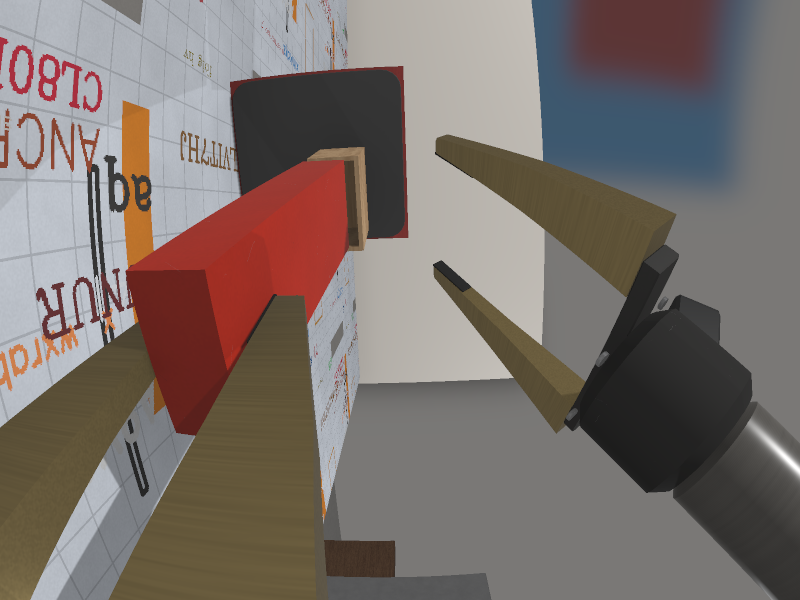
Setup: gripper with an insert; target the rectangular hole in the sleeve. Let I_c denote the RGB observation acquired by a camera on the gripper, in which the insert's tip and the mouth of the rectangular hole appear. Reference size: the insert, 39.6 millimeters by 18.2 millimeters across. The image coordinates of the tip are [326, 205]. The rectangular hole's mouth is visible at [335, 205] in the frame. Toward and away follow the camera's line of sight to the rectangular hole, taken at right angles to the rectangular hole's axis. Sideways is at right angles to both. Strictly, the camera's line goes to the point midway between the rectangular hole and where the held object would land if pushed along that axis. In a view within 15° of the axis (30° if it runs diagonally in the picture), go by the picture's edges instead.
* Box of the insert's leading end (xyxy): [302, 159, 349, 247]
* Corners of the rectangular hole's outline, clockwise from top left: [311, 163], [353, 160], [359, 246], [319, 248]
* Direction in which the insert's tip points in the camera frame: [0.08, -0.43, 0.90]
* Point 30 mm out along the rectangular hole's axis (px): [325, 223]
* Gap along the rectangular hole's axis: 5.7 mm
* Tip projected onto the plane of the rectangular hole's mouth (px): [328, 202]
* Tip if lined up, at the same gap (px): [334, 208]
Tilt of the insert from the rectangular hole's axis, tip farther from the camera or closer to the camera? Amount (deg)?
3 deg closer
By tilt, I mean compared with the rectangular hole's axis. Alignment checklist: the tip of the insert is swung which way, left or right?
right
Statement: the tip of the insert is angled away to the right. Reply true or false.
true
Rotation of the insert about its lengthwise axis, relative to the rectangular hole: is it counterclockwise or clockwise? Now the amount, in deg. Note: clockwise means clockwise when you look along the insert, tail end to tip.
1 deg clockwise
